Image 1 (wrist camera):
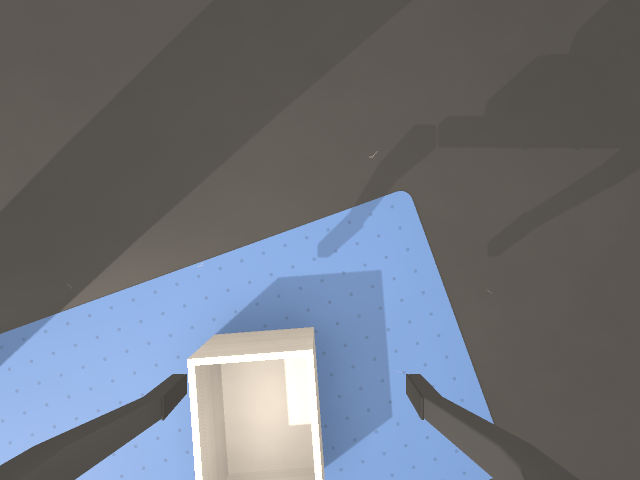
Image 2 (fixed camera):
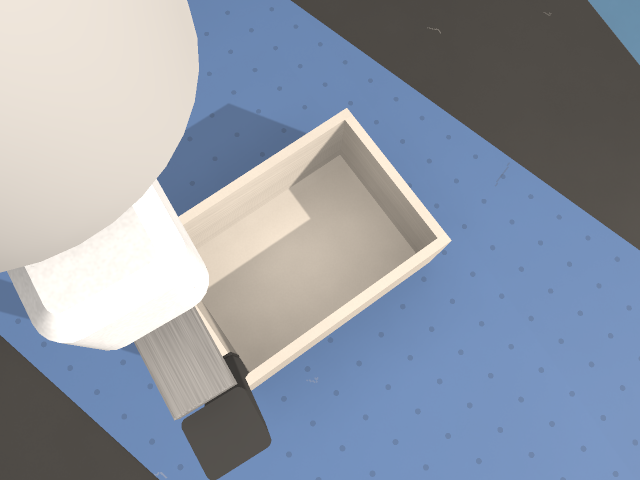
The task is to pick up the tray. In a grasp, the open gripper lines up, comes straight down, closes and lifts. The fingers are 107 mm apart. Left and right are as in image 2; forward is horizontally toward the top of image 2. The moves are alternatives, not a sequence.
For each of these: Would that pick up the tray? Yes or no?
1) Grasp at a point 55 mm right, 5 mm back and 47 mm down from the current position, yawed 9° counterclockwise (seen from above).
Yes
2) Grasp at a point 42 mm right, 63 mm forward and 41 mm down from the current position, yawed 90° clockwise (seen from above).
No
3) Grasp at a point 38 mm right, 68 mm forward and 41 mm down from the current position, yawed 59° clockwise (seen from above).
No
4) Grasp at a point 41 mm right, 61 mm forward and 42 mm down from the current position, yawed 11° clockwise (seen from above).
Yes
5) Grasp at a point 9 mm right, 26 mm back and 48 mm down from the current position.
Yes
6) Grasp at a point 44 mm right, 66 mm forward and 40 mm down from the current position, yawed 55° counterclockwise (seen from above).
No
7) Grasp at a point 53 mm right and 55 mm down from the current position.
Yes
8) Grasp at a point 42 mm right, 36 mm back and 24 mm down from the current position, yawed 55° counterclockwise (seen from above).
No
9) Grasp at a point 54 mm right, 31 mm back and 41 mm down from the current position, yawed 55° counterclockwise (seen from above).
No
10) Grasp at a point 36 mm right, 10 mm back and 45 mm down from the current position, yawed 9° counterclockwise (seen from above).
Yes
